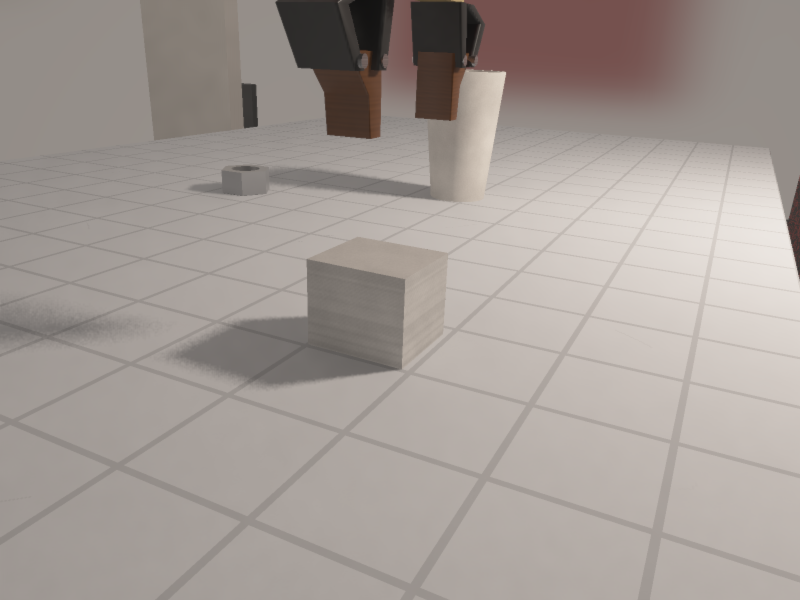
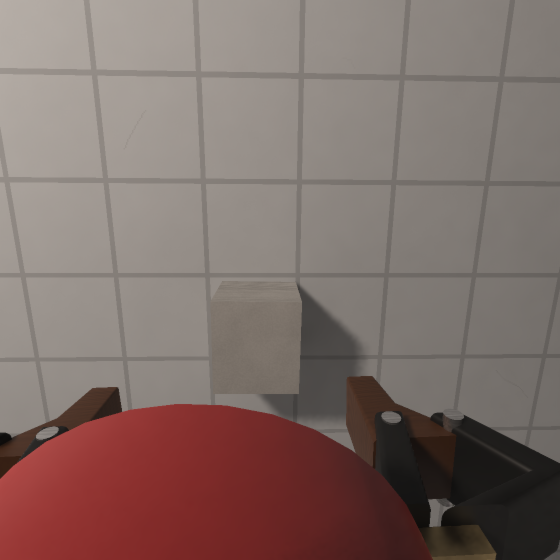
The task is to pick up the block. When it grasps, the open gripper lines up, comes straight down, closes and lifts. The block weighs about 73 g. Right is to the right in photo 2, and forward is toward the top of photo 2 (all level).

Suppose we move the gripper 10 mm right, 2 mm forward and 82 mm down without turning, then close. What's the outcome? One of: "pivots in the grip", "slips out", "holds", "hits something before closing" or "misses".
holds
